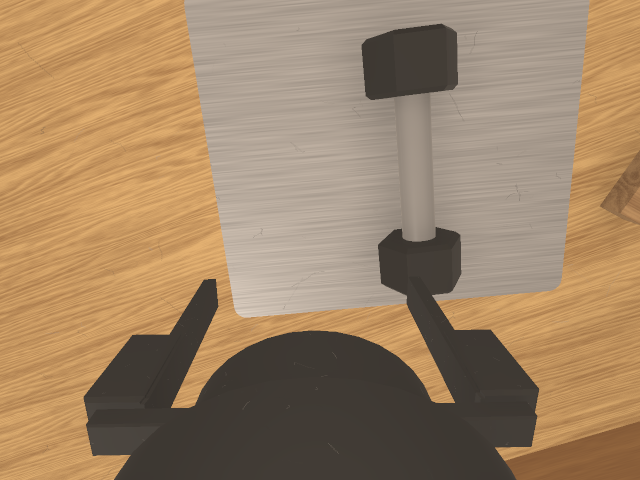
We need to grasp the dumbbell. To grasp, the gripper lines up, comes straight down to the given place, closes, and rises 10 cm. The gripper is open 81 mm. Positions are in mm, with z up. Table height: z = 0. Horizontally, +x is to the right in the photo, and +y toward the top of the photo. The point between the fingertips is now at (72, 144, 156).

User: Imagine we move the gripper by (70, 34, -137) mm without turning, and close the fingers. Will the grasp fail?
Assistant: No.

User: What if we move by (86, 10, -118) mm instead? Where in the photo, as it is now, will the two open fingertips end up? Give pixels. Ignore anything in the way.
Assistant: (376, 205) and (491, 204)

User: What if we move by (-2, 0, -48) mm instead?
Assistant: (233, 254) and (383, 252)

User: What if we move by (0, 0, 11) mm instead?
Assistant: (211, 303) and (412, 300)

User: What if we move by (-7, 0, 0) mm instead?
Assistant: (200, 292) and (390, 289)

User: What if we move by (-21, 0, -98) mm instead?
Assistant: (217, 228) and (341, 227)

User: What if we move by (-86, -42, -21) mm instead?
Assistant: (60, 351) and (222, 349)

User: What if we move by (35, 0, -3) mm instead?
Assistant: (299, 288) and (484, 286)
